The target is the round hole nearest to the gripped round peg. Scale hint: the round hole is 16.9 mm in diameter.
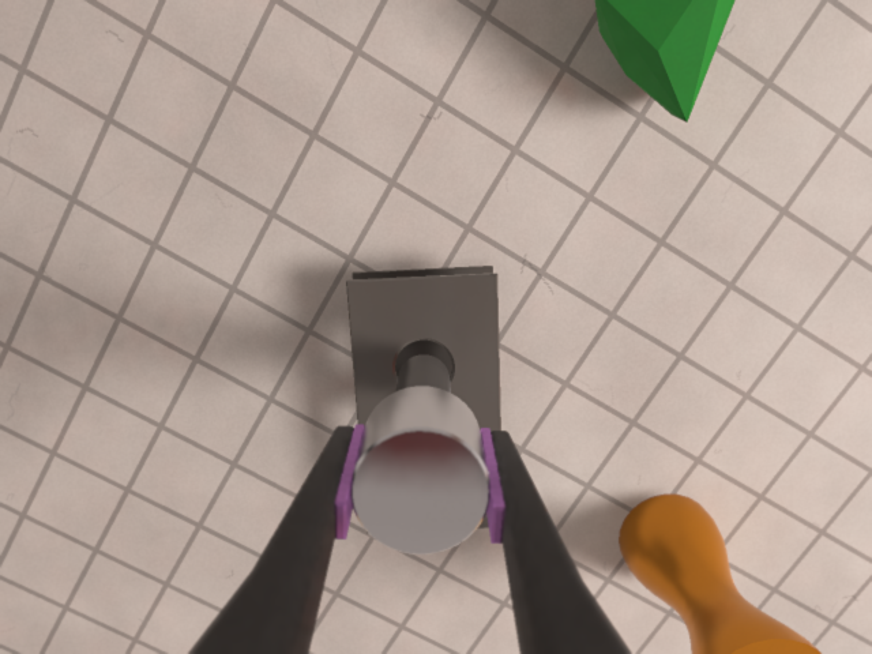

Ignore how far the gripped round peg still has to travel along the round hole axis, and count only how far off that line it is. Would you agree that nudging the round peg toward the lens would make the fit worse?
No
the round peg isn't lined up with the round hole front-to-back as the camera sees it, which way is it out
back, away from the camera
